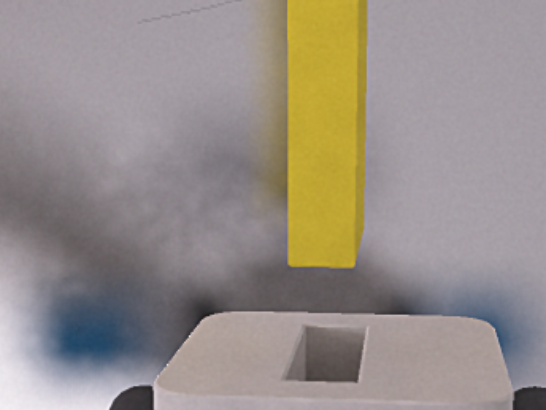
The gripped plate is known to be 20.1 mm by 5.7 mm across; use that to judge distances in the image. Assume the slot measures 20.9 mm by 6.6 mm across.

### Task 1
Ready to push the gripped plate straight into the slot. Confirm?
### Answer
Yes. It's lined up and straight, so push it straight in.
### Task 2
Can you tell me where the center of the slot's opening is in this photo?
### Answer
(329, 350)
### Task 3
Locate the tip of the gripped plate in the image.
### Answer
(329, 247)
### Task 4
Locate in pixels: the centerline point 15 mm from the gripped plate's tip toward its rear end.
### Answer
(330, 84)
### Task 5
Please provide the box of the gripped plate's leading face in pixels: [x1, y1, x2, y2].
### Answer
[288, 230, 363, 268]
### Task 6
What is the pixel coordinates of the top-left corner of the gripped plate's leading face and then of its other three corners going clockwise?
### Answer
(308, 230), (363, 231), (354, 268), (288, 266)
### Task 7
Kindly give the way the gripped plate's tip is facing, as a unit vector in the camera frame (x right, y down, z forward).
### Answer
[-0.01, 0.96, 0.29]
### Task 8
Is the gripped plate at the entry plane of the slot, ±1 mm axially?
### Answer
no
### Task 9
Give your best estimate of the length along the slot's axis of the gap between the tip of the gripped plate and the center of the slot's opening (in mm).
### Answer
10
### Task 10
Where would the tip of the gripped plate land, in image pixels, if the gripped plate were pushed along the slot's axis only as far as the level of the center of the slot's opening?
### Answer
(328, 351)
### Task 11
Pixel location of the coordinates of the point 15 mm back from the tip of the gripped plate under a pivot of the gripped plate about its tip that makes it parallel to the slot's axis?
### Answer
(330, 84)
